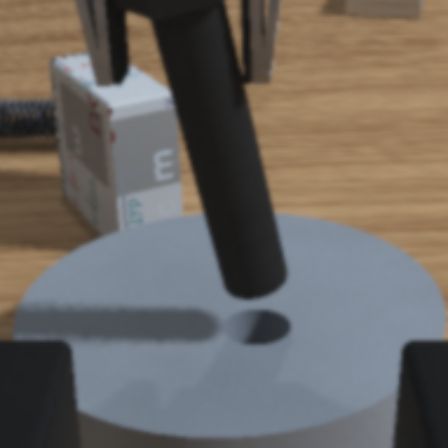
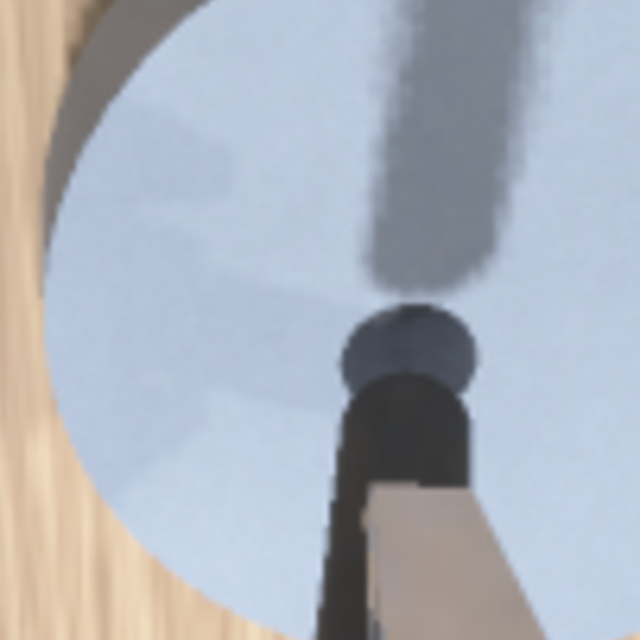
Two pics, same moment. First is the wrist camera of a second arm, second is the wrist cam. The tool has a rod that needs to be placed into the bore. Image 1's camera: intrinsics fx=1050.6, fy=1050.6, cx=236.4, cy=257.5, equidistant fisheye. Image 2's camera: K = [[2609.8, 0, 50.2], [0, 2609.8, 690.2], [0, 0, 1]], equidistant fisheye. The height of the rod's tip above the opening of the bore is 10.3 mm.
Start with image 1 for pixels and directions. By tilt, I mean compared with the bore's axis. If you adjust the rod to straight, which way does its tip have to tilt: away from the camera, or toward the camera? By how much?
Toward the camera, 9.3 degrees
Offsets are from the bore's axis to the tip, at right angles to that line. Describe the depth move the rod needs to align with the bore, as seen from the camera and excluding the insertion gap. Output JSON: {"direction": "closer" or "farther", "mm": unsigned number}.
{"direction": "farther", "mm": 2}
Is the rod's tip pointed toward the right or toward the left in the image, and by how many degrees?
Toward the right, 9.9°
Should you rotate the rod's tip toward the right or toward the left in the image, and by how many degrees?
Toward the left, 9.9°
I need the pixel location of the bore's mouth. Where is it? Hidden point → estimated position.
(256, 326)
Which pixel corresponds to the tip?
(255, 278)
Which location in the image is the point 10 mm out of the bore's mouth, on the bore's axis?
(255, 275)
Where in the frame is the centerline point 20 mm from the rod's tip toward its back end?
(230, 178)
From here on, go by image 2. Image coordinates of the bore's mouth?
(409, 362)
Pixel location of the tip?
(406, 433)
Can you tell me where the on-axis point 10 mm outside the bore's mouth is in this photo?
(424, 430)
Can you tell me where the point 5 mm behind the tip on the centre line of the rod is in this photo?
(404, 459)
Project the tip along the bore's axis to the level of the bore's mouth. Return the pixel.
(391, 362)
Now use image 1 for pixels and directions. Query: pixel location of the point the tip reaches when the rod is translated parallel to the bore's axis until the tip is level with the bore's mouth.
(257, 331)
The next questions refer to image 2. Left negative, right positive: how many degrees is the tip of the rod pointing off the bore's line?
6.4°
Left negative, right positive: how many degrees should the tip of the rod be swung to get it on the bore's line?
-6.4°
